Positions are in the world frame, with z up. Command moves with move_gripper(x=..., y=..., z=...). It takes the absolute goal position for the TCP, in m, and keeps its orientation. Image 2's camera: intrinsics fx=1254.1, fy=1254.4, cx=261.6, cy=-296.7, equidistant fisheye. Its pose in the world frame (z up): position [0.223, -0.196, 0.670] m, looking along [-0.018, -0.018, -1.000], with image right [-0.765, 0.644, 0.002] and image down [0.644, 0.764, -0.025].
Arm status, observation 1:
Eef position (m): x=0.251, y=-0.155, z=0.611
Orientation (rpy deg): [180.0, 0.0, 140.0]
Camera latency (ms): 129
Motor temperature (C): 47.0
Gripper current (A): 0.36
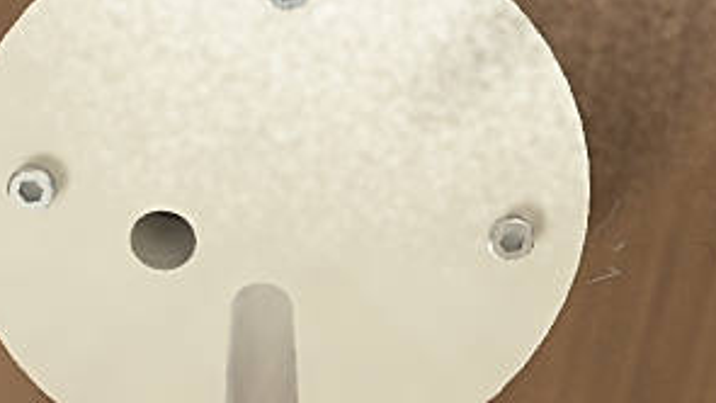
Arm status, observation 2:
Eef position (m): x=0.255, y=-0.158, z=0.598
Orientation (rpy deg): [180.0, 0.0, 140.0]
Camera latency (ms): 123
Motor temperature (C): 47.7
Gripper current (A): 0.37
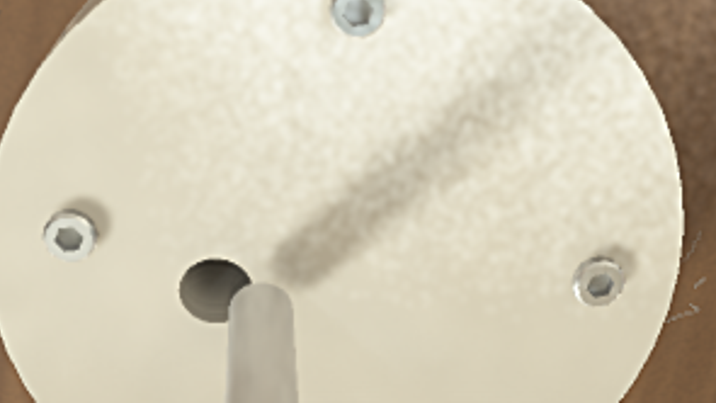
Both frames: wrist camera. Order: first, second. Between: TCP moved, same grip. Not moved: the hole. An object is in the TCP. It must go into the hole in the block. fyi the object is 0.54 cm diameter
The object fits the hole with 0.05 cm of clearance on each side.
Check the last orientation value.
[180.0, 0.0, 140.0]

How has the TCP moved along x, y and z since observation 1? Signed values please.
x=0.004, y=-0.003, z=-0.013

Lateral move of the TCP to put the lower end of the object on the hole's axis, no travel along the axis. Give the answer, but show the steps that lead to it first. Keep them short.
Now at x=0.255, y=-0.158, z=0.598
Move by x=0.003, y=-0.003, z=0.000
x: 0.255 + 0.003 = 0.258
y: -0.158 - 0.003 = -0.161
z: 0.598 + 0.000 = 0.598
=> move_gripper(x=0.258, y=-0.161, z=0.598)
